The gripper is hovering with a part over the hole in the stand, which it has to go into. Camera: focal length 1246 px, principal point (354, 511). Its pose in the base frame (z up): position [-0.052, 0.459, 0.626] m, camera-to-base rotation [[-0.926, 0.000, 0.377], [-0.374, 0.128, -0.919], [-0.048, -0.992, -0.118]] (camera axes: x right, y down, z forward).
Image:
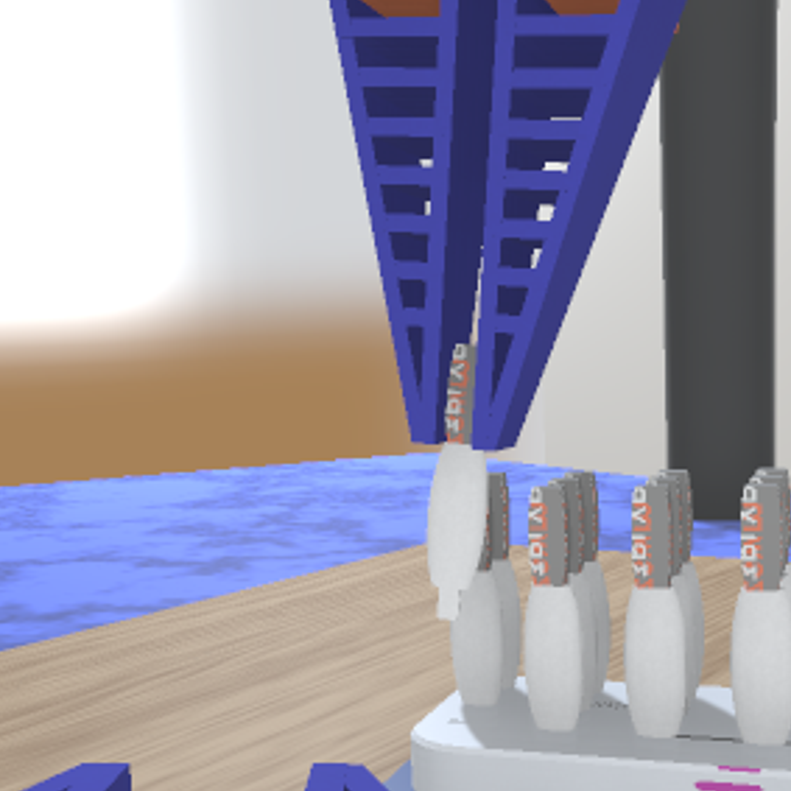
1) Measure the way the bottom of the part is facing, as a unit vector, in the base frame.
[0.13, 0.02, -0.99]
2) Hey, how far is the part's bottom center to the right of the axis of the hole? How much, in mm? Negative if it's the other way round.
-1.5
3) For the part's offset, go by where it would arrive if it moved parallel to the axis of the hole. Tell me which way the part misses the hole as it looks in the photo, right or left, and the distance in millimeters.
Left, 1.5 millimeters
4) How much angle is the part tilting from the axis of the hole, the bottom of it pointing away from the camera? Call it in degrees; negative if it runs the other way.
1
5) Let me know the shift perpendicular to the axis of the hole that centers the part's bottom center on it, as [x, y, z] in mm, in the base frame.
[-1.0, -1.9, 0.0]
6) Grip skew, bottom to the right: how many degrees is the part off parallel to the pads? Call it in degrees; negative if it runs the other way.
0
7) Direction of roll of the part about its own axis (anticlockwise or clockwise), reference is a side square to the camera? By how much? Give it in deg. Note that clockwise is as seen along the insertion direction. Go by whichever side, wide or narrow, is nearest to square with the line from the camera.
Can't tell exactly from this view: somewhere between 50° clockwise and 11° anticlockwise. A closer look or another angle would help.
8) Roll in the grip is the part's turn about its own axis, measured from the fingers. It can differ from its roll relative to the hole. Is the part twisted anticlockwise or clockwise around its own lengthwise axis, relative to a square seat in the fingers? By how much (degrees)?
Can't tell exactly from this view: probably between 11° clockwise and 50° anticlockwise. A closer look or another angle would help.
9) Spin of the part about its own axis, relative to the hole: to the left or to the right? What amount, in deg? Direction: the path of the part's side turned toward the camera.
Unclear from this view: somewhere between 22° left and 40° right. I'd look again from closer, or from another side.
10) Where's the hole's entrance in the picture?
(460, 721)
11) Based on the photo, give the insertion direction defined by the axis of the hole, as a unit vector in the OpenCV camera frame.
[0.05, 0.99, 0.12]
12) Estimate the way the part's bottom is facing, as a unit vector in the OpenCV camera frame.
[-0.08, 0.99, 0.15]
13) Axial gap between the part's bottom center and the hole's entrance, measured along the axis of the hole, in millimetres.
18.1 mm
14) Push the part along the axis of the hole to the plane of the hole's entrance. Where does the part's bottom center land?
(451, 724)
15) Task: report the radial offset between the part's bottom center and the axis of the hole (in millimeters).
2.1 mm
